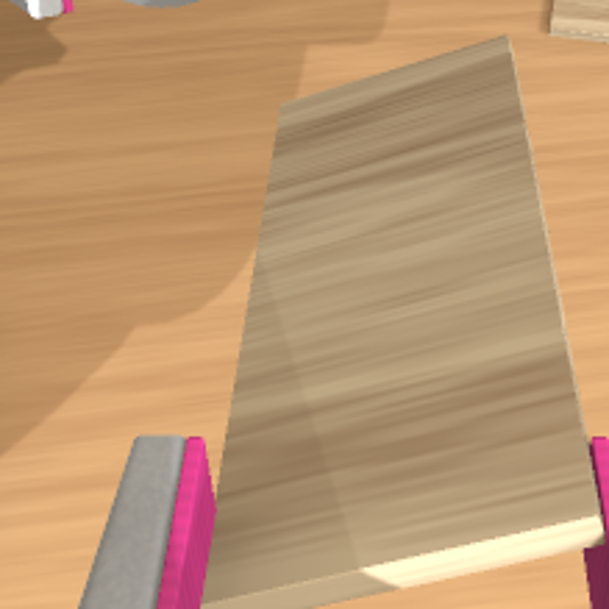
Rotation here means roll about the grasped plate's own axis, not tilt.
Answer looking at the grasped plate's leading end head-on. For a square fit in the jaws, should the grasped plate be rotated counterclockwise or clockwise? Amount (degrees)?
Counterclockwise, 19°

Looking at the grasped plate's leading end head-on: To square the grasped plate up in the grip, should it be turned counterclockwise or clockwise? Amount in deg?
Counterclockwise, 19°

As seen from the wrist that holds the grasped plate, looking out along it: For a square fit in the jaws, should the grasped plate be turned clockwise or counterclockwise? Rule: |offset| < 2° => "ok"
Clockwise

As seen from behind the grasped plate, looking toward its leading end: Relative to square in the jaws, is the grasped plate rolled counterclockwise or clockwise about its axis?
Counterclockwise
